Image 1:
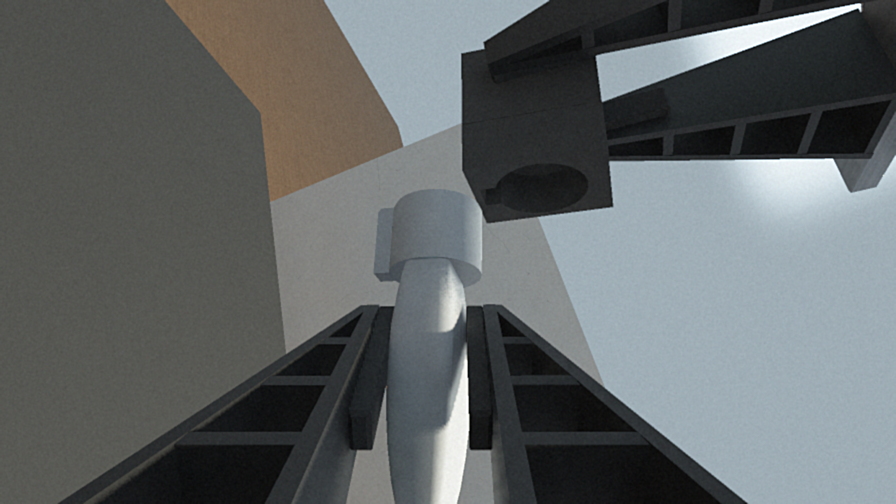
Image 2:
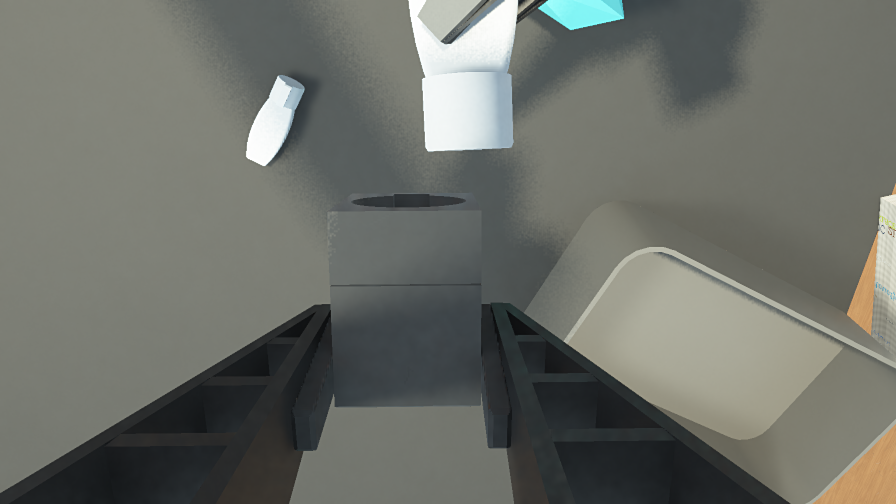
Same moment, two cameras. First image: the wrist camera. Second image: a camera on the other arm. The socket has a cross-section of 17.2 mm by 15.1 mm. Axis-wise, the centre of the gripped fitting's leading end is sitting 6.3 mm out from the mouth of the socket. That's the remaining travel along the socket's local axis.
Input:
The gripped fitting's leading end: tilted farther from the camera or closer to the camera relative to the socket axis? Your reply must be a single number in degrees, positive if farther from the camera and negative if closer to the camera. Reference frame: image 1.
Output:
-2.6
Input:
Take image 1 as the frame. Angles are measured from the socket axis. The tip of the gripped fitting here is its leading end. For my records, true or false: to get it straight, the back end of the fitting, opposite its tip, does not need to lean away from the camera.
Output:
True
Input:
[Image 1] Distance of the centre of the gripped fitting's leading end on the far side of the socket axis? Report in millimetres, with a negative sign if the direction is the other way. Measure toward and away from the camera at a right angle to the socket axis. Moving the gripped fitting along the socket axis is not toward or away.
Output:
-5.6
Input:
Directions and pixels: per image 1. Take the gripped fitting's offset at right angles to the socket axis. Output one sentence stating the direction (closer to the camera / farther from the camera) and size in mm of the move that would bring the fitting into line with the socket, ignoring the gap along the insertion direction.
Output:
Move it 5.6 mm farther from the camera.
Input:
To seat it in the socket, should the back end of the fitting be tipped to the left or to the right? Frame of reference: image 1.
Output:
right
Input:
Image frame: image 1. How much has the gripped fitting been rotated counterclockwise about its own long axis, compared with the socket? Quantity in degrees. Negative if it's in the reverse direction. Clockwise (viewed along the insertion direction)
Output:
-3.9
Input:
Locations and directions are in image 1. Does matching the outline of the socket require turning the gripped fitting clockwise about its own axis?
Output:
No
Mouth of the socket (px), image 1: (541, 189)
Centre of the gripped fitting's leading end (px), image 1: (437, 209)
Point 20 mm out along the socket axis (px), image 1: (549, 304)
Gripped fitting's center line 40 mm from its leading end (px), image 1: (427, 490)
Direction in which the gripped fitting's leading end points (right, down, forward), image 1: [0.03, -0.92, 0.40]
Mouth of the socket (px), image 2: (408, 200)
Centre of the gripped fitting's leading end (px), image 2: (469, 149)
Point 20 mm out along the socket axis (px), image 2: (406, 42)
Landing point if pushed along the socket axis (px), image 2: (469, 190)
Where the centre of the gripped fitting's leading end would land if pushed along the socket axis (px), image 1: (438, 174)
